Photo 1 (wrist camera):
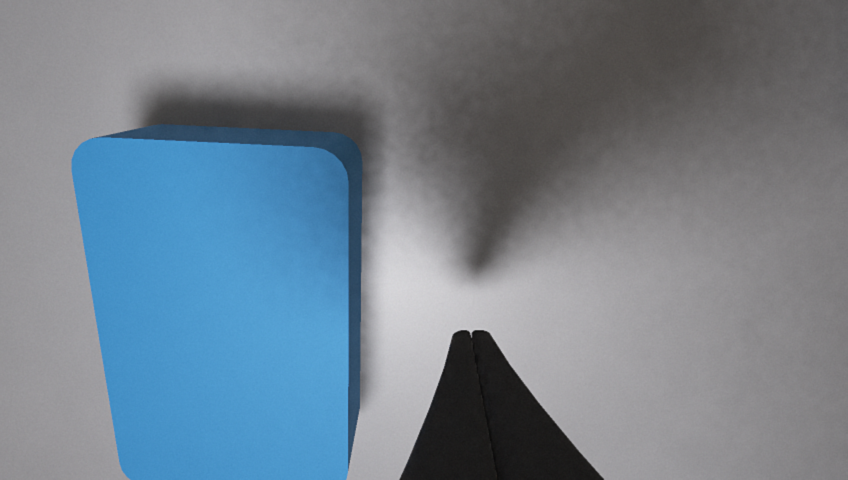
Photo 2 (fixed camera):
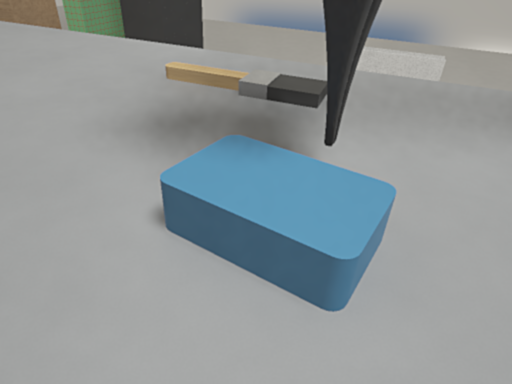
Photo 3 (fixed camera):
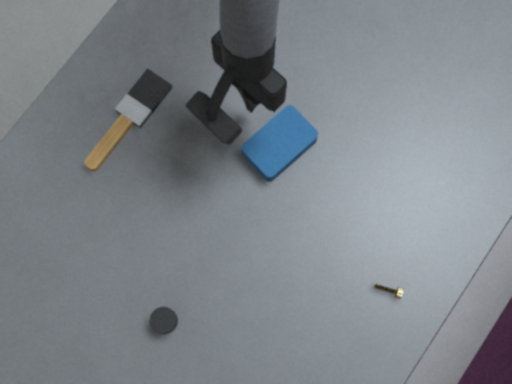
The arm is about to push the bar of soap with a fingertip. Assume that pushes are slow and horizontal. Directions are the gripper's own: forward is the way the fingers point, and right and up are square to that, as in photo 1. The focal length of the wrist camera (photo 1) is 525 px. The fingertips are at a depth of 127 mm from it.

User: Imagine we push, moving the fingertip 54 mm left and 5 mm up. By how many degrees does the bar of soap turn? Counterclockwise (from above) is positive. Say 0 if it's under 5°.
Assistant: 0
